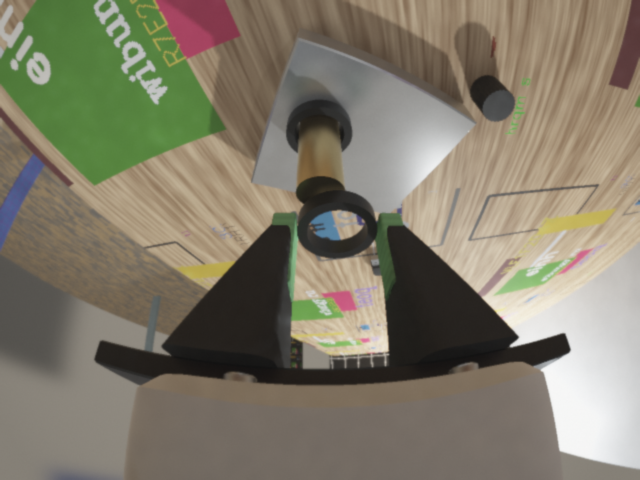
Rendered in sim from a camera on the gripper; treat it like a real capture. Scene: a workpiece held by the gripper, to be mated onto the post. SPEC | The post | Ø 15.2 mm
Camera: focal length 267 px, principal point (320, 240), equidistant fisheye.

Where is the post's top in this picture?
(320, 193)
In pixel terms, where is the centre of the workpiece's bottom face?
(336, 220)
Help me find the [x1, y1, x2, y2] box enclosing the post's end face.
[295, 176, 345, 208]
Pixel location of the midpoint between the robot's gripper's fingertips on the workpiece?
(337, 224)
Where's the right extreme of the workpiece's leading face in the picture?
(374, 219)
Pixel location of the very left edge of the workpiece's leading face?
(298, 221)
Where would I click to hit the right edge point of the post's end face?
(345, 192)
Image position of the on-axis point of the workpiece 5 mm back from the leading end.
(337, 231)
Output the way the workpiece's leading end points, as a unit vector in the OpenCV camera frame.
[0.00, -0.74, 0.67]
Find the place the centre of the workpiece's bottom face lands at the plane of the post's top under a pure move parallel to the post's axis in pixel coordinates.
(336, 211)
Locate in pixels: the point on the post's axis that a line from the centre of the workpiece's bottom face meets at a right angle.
(320, 202)
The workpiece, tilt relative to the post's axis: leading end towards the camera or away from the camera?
away
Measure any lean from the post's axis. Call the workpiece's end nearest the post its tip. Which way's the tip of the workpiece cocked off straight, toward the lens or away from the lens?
Away
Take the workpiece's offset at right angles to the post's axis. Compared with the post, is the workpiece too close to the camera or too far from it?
Too far
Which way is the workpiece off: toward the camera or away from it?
Away from the camera, 9.6 mm.
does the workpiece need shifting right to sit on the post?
no
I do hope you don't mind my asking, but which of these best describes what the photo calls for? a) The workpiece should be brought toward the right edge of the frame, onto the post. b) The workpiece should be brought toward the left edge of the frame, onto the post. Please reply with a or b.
b
